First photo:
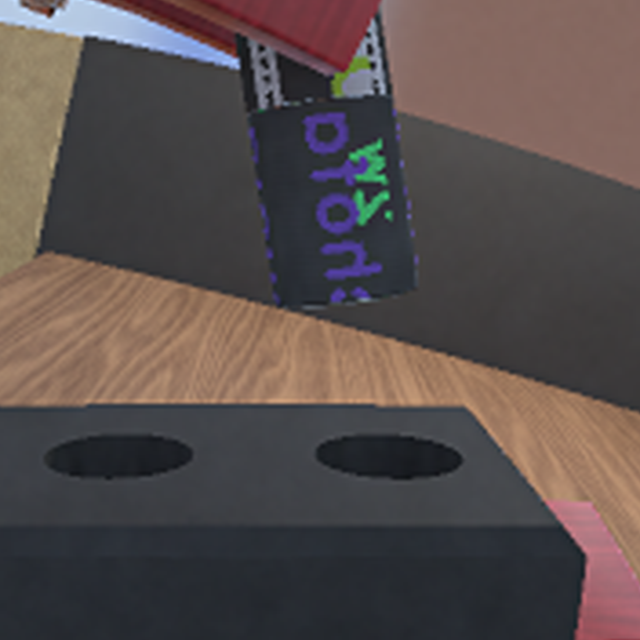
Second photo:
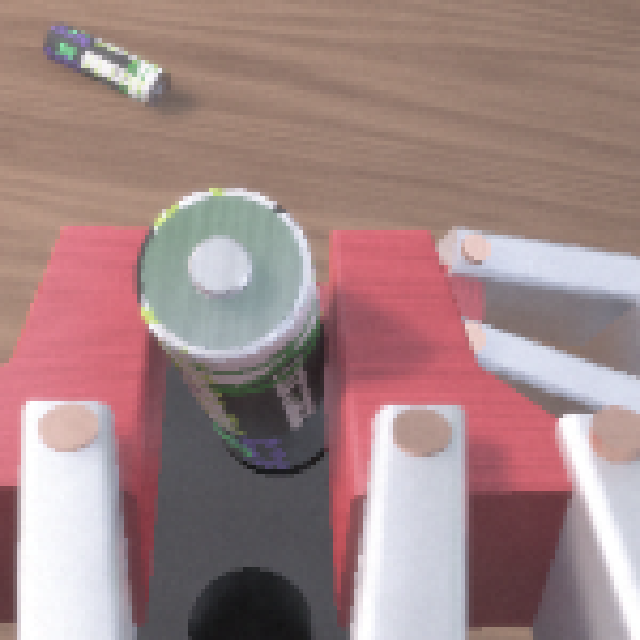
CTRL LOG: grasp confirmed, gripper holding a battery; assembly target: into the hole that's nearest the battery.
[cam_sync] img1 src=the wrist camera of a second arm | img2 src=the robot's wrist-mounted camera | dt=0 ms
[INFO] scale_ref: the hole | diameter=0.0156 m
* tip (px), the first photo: (347, 296)
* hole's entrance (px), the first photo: (388, 455)
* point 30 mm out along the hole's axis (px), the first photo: (399, 161)
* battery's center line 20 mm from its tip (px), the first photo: (318, 96)
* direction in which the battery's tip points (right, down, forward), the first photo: [0.15, 0.94, 0.30]
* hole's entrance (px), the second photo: (278, 420)
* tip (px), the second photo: (277, 410)
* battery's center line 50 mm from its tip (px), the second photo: (221, 270)
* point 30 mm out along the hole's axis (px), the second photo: (276, 323)
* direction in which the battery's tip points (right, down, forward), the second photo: [0.12, 0.35, 0.93]
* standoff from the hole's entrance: 16.5 mm
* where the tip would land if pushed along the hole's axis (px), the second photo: (278, 455)
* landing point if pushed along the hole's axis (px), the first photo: (342, 456)
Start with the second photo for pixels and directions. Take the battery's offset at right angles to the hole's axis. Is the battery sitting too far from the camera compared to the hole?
No
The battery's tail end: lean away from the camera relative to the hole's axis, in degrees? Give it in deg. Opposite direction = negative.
-8.0
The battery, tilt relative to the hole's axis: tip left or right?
right
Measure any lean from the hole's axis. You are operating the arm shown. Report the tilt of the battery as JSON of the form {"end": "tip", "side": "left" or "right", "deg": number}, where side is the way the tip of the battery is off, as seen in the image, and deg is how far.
{"end": "tip", "side": "right", "deg": 4.6}
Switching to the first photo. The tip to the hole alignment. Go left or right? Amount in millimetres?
right, 4.7 mm
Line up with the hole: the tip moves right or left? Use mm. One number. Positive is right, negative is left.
4.7
